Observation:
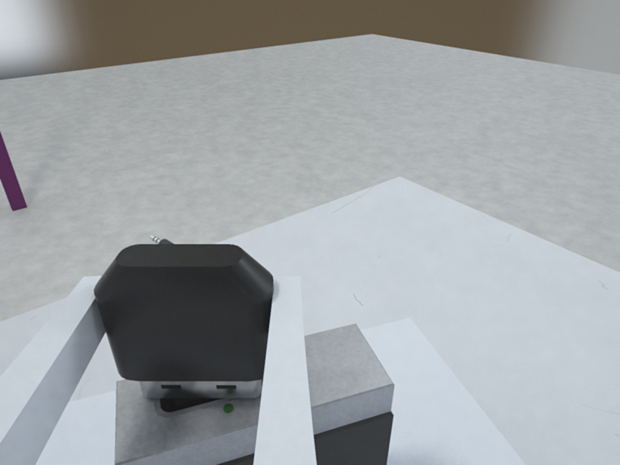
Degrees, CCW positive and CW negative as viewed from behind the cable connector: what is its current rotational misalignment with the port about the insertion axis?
-19°
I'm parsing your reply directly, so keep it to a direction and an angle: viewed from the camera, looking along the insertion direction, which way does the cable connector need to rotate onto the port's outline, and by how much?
counterclockwise 19°
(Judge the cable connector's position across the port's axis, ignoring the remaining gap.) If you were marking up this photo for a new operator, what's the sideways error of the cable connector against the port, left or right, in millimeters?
Left, 4.0 mm
